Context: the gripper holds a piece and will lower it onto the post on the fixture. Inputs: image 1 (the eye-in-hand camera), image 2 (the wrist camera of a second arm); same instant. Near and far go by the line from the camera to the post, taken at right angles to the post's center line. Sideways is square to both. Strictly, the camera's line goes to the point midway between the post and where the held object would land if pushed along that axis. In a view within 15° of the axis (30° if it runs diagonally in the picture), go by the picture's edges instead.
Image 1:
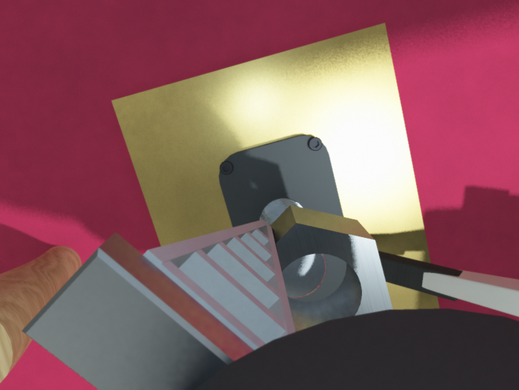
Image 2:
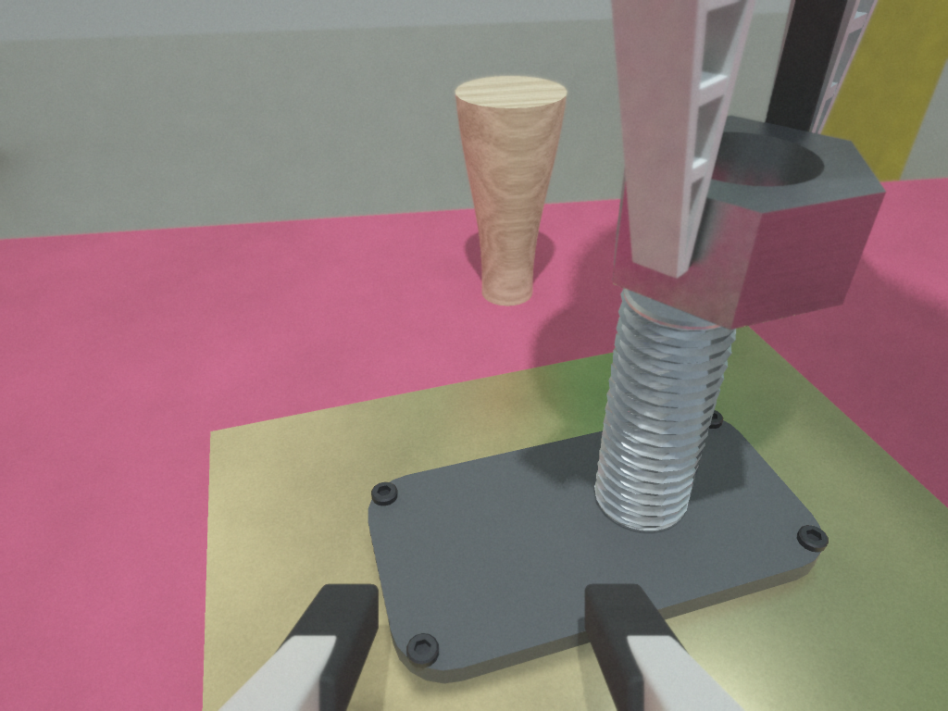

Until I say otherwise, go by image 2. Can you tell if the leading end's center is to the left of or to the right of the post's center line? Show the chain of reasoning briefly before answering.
Leading end at [718, 263], post at [682, 291]
Gap along the axis ≈ 8.4 mm
Pushed straight on, it lands at [709, 301]
Its miss has a component of 28.3 px right
Scale that way ≈ 5.3 px/mm
Offset = 28.3 / 5.3 = 5.3 mm
Answer: right
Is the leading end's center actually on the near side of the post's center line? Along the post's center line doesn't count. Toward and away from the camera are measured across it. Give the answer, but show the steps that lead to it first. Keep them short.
Image 2: leading end at [718, 263], post at [682, 291]
Image 1: leading end at [308, 267], post at [294, 268]
Let g be the gap along the axis, d the offset away from image 2's camera, and s the offset to the right in image 2
s ≈ 5.3 mm
In image 2 it looks 6.1 mm out along the axis: 0.86 g + 0.5 d - 0.01 s = 6.1
In image 1 it looks 4.9 mm across the axis (right is positive): -0.82 d + 0.58 s = 4.9
Solving: g = 8.4 mm, d = -2.2 mm
Answer: yes
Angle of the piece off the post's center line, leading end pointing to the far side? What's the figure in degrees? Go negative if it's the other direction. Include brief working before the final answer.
Leading end at [718, 263]
20 mm back along its center line: [743, 159]
If it were straight, that would be at [743, 159]
The difference has a component of 0.0 px to the near side
At about 2.11 px/mm, that's 0.0 / 2.11 = 0.0 mm
Its tail end leans asin(0.0 / 20) = 0° that way
Answer: 0
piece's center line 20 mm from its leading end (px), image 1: [317, 294]
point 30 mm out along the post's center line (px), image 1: [303, 310]
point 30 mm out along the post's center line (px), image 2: [714, 141]
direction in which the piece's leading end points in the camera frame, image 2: [0.01, 0.79, 0.61]
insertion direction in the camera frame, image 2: [0.01, 0.79, 0.61]
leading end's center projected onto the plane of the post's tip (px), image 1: [305, 257]
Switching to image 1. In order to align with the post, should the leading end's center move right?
no
